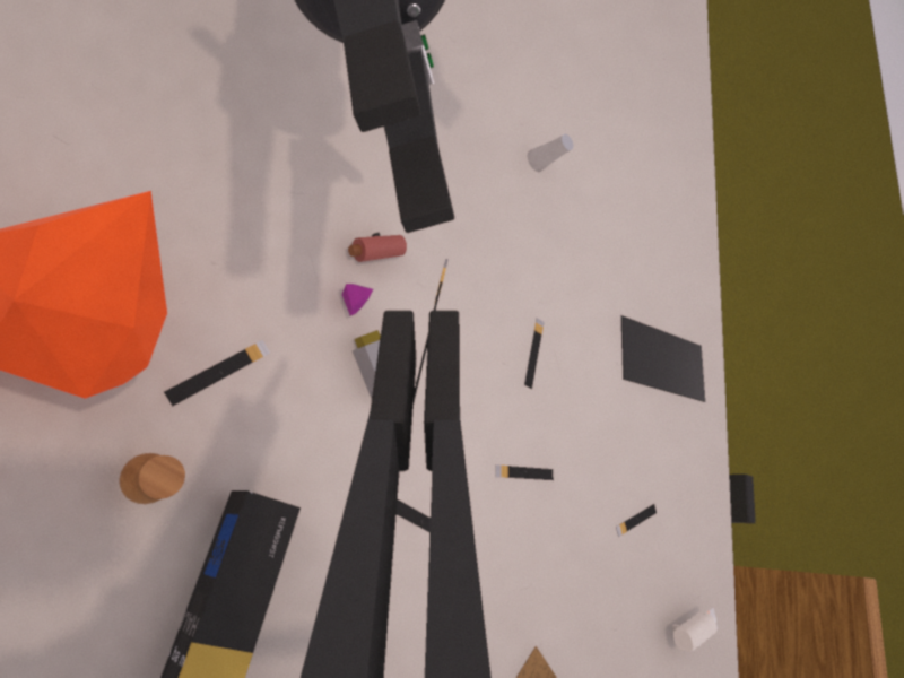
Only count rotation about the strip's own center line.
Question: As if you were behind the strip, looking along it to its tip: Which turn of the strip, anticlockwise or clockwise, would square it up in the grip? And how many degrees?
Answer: 12.8° anticlockwise

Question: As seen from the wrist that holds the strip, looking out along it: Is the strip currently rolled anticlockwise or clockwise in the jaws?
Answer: clockwise

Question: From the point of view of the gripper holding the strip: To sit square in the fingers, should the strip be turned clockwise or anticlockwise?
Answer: anticlockwise
